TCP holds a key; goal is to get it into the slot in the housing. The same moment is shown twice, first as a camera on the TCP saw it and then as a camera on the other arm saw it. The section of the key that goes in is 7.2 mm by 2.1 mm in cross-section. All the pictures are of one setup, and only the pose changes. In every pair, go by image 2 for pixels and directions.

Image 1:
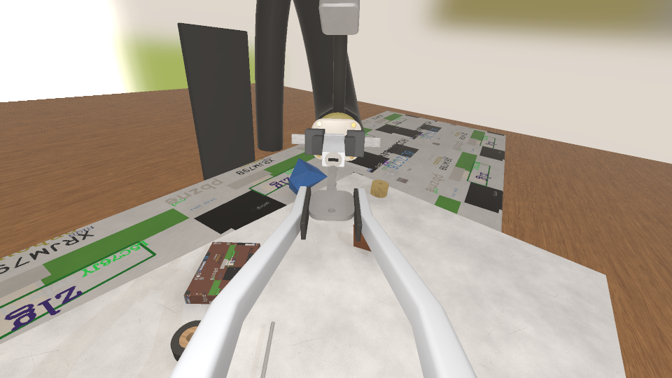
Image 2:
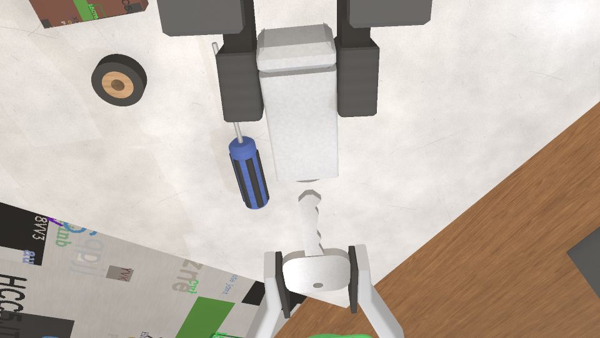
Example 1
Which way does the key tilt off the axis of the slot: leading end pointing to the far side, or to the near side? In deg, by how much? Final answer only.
0°
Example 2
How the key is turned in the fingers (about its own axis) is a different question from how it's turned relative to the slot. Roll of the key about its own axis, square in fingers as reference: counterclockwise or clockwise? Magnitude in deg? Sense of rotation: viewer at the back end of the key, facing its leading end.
0°
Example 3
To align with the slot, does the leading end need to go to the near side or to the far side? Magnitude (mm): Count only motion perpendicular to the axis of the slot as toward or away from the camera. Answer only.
0.0 mm
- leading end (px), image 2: [309, 192]

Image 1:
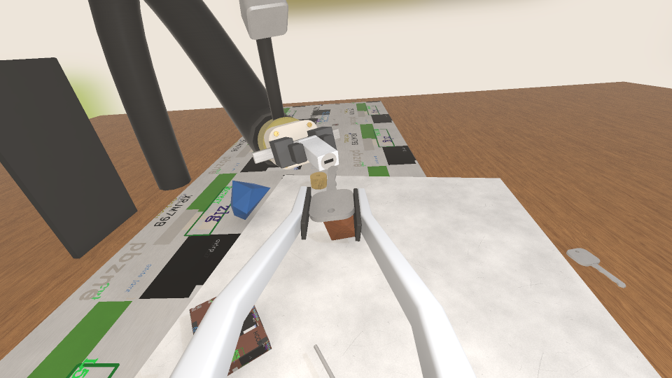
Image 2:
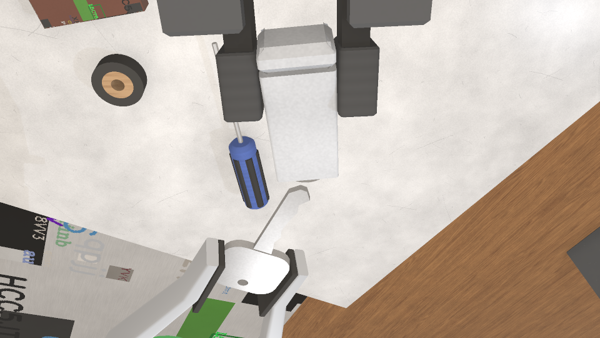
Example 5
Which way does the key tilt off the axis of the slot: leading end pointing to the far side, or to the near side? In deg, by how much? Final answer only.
far side, 1°
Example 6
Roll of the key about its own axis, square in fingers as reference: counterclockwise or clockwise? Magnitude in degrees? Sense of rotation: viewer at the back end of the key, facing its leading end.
counterclockwise, 11°
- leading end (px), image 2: [303, 188]

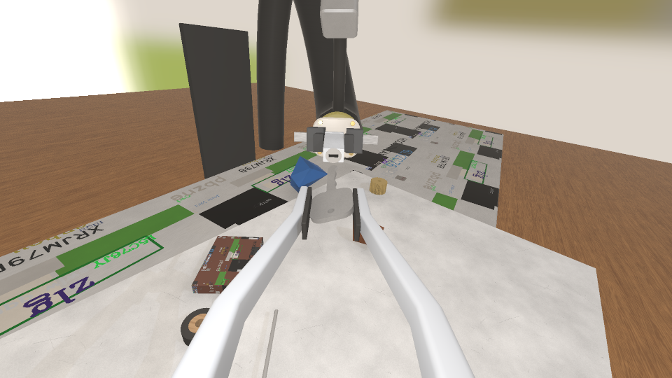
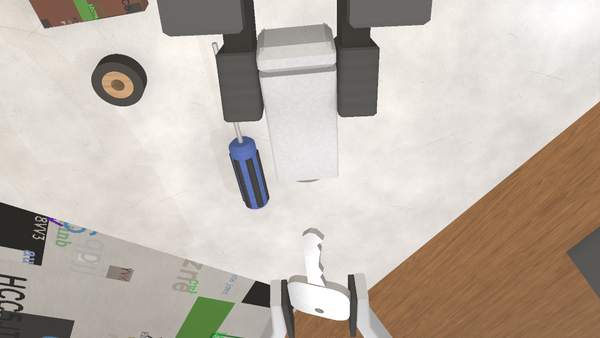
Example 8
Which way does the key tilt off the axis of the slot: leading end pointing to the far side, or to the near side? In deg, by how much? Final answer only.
0°
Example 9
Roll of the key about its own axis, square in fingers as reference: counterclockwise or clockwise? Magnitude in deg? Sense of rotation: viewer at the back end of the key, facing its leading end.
counterclockwise, 19°
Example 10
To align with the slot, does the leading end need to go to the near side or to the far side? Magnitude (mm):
far side, 3.8 mm
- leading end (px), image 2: [312, 230]

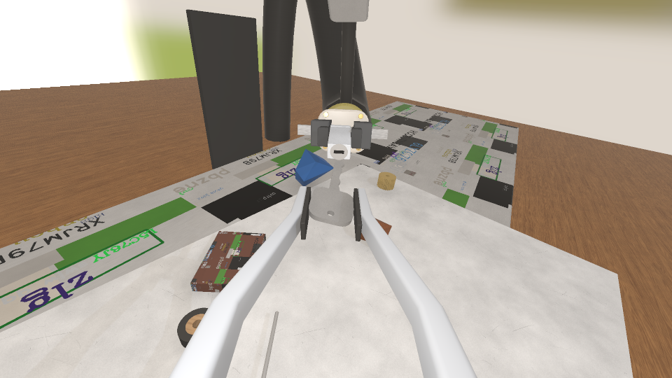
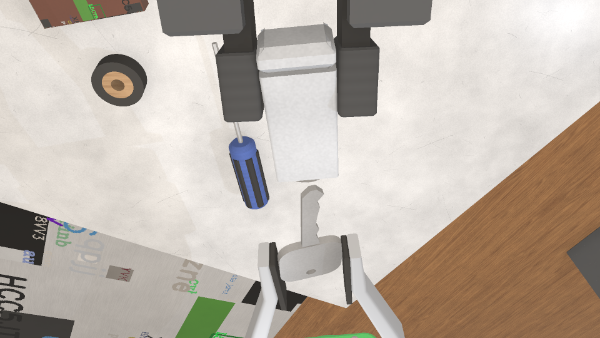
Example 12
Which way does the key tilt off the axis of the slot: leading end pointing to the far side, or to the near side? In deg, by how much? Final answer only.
near side, 5°
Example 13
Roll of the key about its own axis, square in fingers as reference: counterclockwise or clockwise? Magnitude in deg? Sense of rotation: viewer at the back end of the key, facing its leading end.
clockwise, 11°
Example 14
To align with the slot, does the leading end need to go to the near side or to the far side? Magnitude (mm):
near side, 1.9 mm
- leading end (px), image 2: [312, 187]

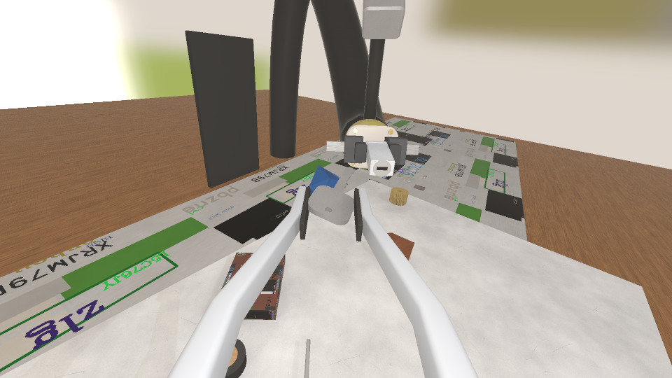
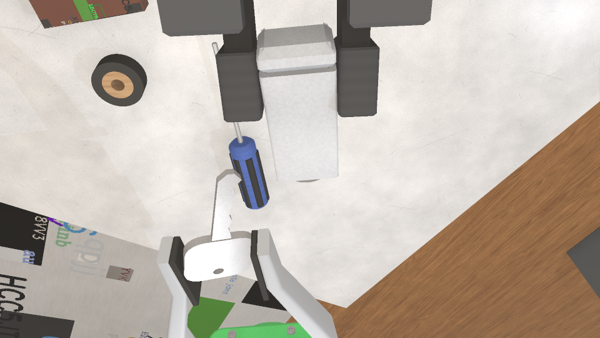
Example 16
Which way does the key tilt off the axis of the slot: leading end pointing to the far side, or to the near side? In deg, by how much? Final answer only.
near side, 3°
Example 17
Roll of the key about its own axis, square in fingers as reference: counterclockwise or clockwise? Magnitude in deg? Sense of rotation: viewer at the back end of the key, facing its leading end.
clockwise, 16°
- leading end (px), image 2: [230, 171]

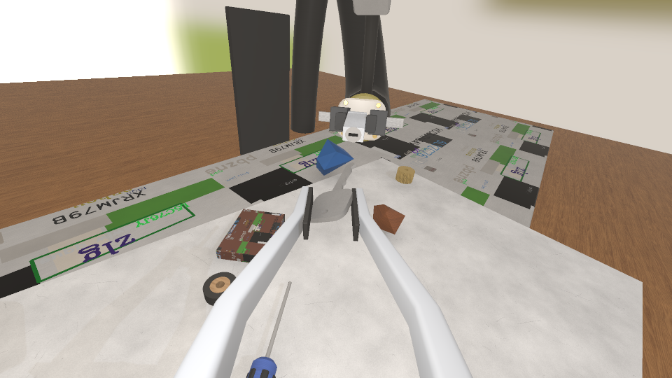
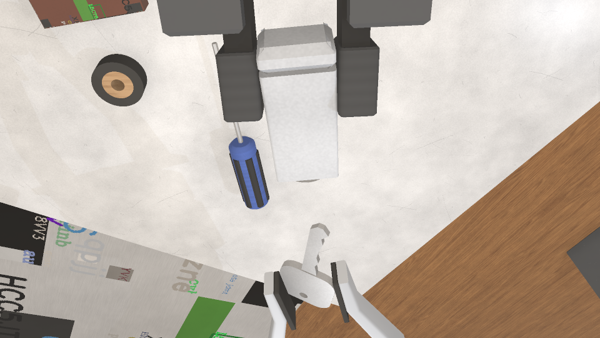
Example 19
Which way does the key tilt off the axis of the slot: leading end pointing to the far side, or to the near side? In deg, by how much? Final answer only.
near side, 4°
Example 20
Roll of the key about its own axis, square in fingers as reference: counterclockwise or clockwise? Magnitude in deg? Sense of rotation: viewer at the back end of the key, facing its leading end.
counterclockwise, 26°
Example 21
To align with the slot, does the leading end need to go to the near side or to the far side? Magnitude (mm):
near side, 5.8 mm
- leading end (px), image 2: [321, 226]
